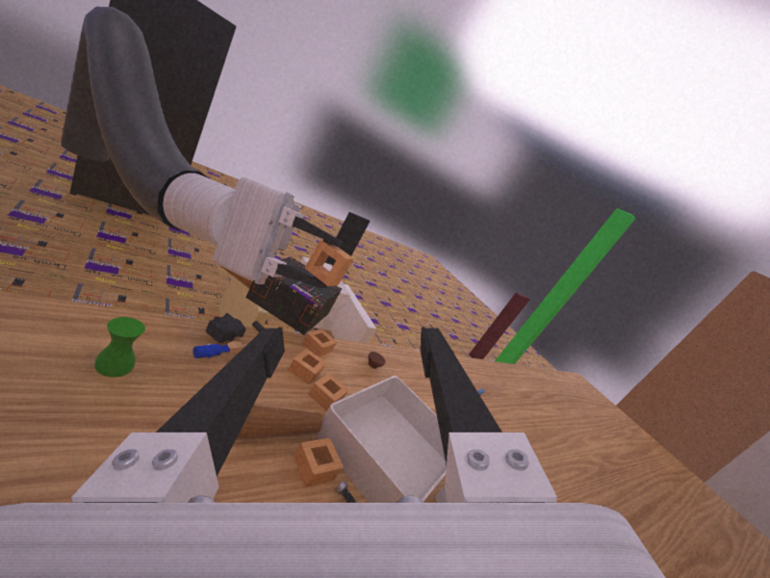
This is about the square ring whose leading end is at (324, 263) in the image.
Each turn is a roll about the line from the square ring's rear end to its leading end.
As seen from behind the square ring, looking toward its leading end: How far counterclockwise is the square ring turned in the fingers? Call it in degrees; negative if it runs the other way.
12
